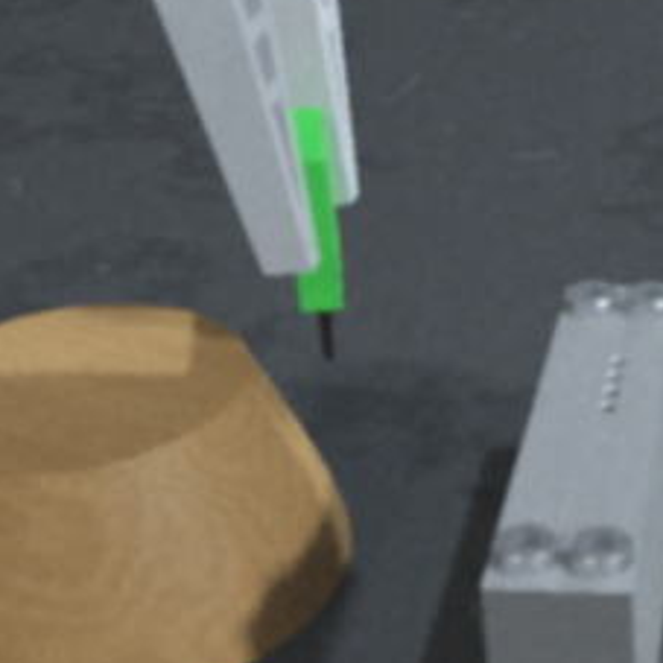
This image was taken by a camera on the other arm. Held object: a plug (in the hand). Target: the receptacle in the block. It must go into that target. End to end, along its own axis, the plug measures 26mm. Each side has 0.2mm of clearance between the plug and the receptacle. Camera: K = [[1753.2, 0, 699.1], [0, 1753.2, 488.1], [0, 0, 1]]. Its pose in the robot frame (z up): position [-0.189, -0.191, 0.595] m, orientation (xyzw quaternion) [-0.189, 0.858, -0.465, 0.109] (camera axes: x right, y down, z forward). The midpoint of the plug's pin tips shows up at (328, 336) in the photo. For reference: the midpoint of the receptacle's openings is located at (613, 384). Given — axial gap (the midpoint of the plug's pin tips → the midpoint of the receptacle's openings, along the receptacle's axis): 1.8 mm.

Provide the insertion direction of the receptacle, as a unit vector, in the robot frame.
[0.00, 0.00, -1.00]
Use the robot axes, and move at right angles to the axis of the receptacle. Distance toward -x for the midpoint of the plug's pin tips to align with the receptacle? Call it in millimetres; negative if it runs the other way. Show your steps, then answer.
Move to the right ≈ 32.3 mm, along [-0.83, -0.56, 0.00]
Move away from the viewer ≈ -14.3 mm, along [0.56, -0.83, 0.00]
x: 32.3 × -0.83 + -14.3 × 0.56 = -34.8 mm
Final answer: 34.8
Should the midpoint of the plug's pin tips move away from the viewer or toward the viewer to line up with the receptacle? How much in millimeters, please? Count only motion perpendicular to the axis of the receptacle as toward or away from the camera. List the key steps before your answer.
Lower end at (328, 336), receptacle at (613, 384)
Gap along the axis ≈ 1.8 mm
Pushed straight in, it lands at (329, 349)
Its miss has a component of 58.6 px away from the viewer
Scale that way ≈ 4.11 px/mm
Offset = 58.6 / 4.11 = 14.3 mm
Final answer: 14.3 mm toward
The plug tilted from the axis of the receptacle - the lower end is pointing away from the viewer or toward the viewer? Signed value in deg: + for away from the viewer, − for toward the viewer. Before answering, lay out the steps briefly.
Lower end at (328, 336)
20 mm back along its center line: (308, 179)
If it were straight, that would be at (305, 178)
The difference has a component of 1.3 px toward the viewer
At about 3.48 px/mm, that's 1.3 / 3.48 = 0.4 mm
Its upper end leans asin(0.4 / 20) = 1° that way, so its lower end points away from the viewer
Final answer: 1
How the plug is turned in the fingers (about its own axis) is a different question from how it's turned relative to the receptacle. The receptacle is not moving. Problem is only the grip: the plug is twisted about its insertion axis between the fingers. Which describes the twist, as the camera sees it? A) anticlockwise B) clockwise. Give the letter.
A
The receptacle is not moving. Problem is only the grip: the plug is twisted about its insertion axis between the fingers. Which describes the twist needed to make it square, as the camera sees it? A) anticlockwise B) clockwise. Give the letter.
B
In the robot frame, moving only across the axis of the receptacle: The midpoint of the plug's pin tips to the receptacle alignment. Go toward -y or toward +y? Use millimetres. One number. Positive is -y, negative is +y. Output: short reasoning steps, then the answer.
Move to the right ≈ 32.3 mm, along [-0.83, -0.56, 0.00]
Move away from the viewer ≈ -14.3 mm, along [0.56, -0.83, 0.00]
y: 32.3 × -0.56 + -14.3 × -0.83 = -6.2 mm
Final answer: 6.2
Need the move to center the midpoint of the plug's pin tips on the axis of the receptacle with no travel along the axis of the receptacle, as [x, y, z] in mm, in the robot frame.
[-34.8, -6.3, 0.0]
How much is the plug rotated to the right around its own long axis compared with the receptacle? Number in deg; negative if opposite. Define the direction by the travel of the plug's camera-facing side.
15
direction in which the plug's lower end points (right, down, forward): [-0.01, 0.83, 0.56]
